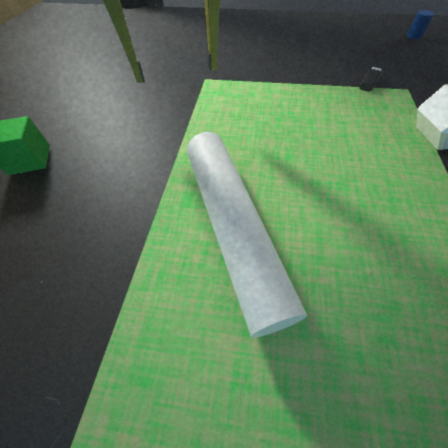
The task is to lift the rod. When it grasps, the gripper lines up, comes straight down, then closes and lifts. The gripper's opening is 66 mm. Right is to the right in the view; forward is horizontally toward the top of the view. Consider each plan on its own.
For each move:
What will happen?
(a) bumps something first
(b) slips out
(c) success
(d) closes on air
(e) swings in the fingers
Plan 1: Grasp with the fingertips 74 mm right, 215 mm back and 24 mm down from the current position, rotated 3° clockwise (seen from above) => b
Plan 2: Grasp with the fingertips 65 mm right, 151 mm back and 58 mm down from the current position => a
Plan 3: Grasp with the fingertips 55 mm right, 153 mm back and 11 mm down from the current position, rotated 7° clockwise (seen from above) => d
